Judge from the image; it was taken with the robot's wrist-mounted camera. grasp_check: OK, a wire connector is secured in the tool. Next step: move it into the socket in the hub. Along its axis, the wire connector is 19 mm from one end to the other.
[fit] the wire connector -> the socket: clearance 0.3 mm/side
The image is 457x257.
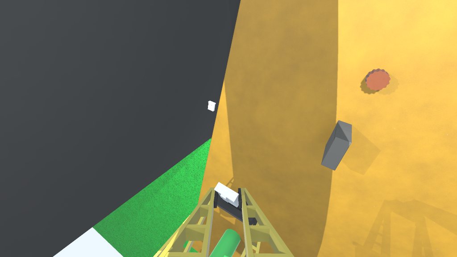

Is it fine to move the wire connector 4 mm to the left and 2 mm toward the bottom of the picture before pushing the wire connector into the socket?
No. That move goes the wrong way. Tilt the wire connector's back end 7° to the right and 4° toward the bottom of the picture, pivoting on its leading end. Shift the wire connector 4 mm to the right and 2 mm toward the bottom of the picture. Then guide it straight in.
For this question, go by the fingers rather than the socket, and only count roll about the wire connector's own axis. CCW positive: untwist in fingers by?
+32°
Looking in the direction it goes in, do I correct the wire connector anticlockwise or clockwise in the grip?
anticlockwise
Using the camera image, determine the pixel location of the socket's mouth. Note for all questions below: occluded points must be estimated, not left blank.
[235, 203]
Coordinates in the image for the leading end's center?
[230, 199]
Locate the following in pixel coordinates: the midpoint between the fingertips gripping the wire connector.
[228, 190]
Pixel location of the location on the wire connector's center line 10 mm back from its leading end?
[228, 195]
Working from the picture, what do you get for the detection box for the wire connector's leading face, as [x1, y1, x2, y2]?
[220, 191, 241, 207]
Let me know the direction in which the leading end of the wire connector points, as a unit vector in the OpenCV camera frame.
[0.17, 0.56, 0.81]
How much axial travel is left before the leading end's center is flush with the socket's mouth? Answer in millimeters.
Hard to tell from nearly end-on: probably 0 to 15 mm. A side view would help.
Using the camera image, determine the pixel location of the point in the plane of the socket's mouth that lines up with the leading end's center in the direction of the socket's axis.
[230, 199]
